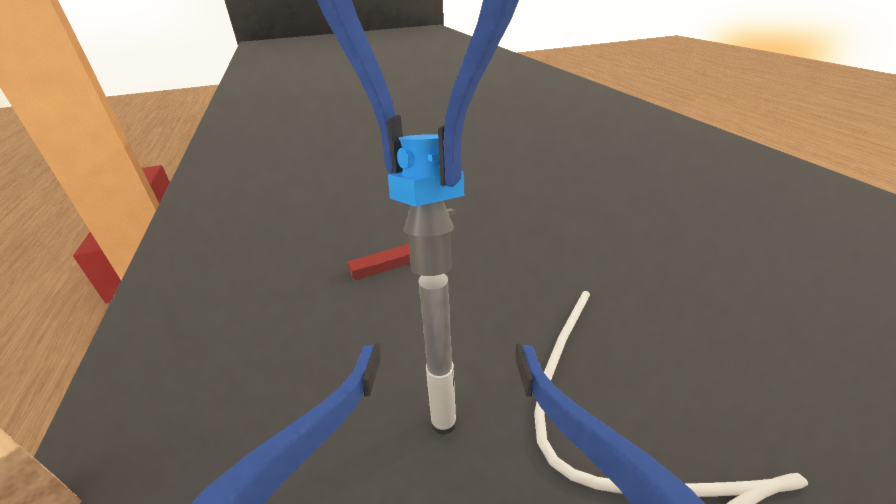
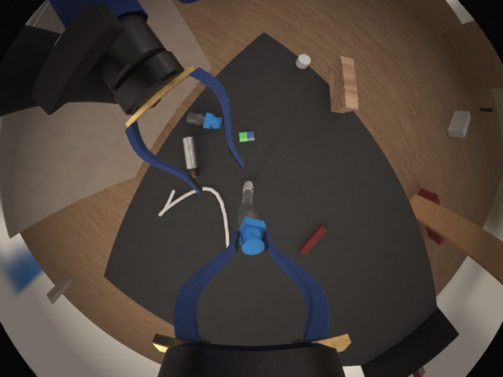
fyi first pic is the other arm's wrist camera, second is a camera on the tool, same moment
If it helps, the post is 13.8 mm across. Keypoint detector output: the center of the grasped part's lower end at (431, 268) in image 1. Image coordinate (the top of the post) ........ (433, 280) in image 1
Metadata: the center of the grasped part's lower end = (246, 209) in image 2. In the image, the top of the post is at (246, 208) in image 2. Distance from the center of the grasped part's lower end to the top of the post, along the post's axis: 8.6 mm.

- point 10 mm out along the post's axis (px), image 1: (432, 262)
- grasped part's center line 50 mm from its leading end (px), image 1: (424, 155)
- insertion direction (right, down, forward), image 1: [0.04, 0.82, 0.58]
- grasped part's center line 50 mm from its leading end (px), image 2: (252, 241)
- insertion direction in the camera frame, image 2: [0.00, -0.29, 0.96]
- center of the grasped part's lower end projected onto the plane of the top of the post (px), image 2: (246, 206)
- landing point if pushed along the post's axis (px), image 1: (432, 282)

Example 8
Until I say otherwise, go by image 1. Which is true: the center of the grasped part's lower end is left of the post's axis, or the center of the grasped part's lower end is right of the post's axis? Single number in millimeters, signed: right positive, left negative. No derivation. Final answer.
-0.6

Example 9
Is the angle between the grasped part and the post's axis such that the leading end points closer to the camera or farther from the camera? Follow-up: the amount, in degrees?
closer, 14°

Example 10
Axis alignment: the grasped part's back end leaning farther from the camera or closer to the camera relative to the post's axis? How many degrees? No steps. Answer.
farther, 14°
